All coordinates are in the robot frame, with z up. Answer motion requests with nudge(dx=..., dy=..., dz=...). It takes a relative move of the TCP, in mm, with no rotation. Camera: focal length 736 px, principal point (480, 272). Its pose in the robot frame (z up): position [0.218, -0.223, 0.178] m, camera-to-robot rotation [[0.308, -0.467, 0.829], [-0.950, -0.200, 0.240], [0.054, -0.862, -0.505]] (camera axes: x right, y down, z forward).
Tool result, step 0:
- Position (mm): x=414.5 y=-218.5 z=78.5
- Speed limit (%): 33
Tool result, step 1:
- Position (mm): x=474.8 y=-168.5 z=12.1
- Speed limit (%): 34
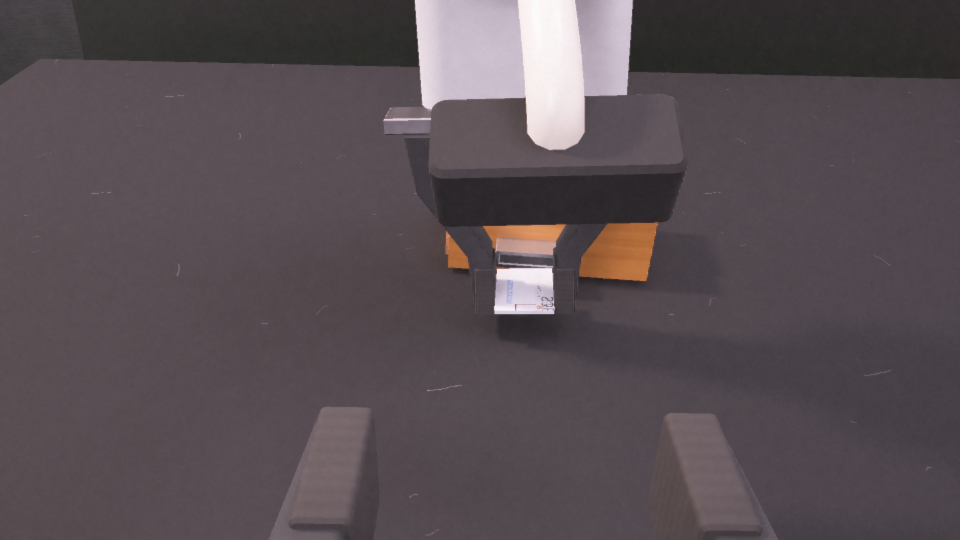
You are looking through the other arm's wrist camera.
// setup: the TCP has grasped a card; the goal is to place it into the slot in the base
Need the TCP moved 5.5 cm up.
nudge(dx=0.0, dy=0.0, dz=55.0)
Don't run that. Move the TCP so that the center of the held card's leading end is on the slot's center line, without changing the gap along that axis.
nudge(dx=0.5, dy=-1.8, dz=-0.2)
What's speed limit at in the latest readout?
34%
